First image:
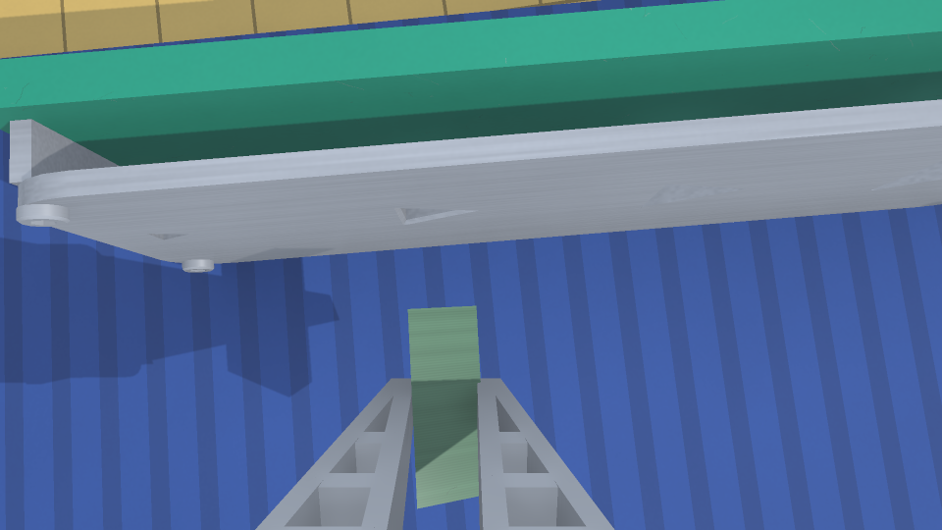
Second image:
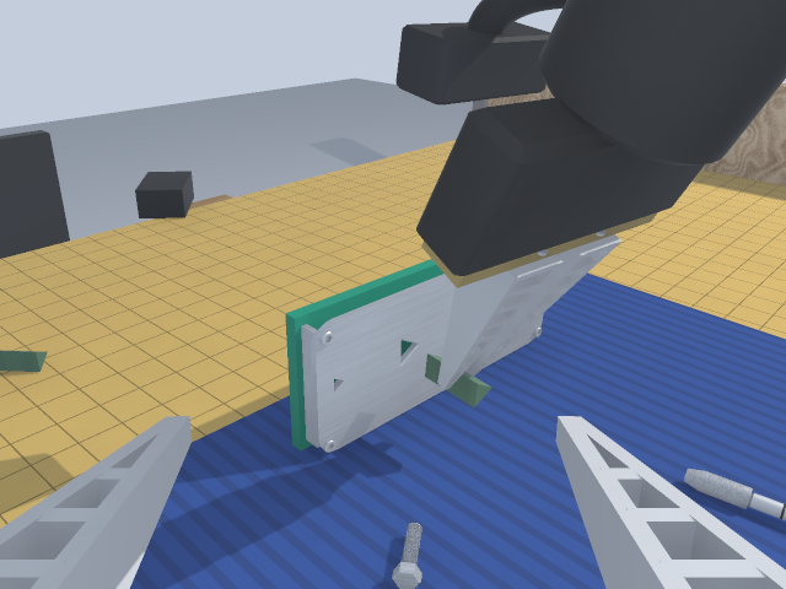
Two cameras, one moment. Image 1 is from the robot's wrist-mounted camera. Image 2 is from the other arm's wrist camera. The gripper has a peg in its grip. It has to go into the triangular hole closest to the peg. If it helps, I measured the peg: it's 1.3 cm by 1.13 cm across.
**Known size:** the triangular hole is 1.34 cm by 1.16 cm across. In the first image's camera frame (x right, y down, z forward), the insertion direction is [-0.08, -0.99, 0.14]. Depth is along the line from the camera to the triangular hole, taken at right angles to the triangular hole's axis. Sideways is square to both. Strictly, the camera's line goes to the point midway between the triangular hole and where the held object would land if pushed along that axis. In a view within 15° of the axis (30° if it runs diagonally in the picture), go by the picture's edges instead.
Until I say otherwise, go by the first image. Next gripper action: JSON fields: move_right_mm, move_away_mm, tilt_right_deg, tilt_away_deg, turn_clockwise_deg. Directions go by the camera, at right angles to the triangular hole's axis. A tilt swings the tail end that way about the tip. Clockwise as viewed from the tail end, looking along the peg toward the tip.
{"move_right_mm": 0.0, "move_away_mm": -0.1, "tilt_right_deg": 1, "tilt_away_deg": -3, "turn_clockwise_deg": -1}
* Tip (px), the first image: [432, 308]
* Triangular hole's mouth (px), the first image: [425, 215]
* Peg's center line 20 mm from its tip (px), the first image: [438, 427]
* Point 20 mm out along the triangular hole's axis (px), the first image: [434, 330]
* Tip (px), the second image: [431, 362]
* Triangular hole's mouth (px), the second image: [407, 349]
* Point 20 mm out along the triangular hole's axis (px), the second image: [437, 365]
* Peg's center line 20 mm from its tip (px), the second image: [462, 381]
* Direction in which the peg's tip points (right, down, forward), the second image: [-0.68, -0.37, 0.63]
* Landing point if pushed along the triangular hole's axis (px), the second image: [407, 350]
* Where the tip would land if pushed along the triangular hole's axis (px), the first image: [425, 215]
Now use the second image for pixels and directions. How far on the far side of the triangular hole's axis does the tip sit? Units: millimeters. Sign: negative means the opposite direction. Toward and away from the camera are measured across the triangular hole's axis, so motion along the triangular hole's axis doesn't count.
+0.1
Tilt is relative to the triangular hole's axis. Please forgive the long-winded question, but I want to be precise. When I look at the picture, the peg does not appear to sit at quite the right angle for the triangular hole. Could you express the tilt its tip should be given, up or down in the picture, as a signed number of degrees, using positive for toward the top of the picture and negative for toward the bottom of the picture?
-3°
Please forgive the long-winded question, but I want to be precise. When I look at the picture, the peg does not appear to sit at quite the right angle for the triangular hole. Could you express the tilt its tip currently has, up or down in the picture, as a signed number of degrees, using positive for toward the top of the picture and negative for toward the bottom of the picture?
+3°
